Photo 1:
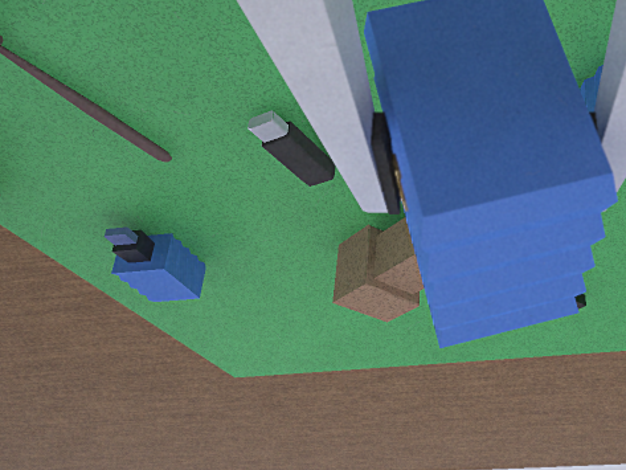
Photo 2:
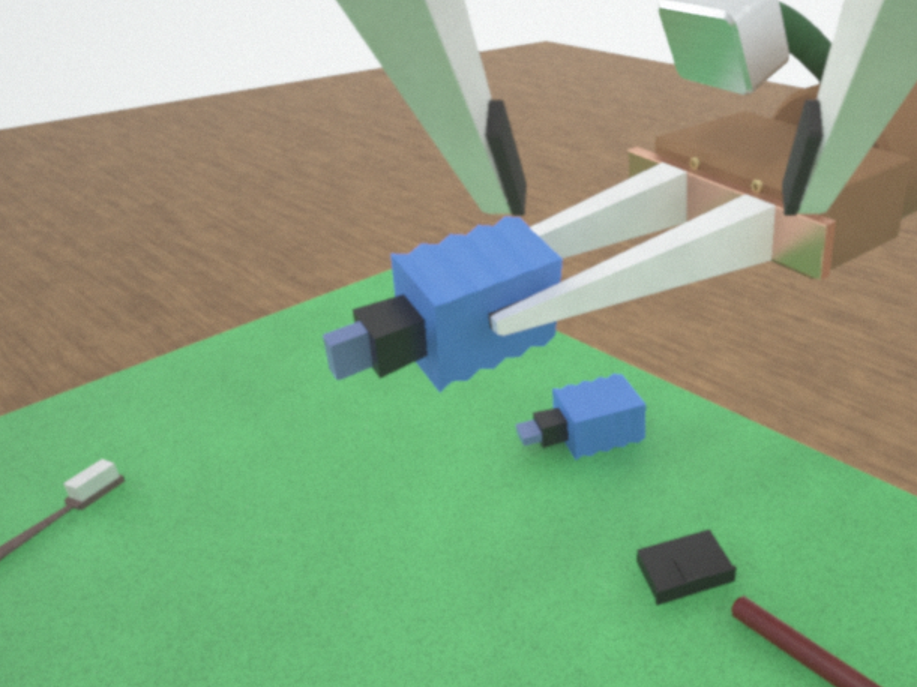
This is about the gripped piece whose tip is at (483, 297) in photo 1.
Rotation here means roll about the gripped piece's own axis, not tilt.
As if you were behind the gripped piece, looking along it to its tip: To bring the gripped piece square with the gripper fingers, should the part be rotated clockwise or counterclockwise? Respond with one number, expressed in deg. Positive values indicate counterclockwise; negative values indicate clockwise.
-15

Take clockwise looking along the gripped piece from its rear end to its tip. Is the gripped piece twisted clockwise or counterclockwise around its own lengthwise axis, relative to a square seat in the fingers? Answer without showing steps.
counterclockwise
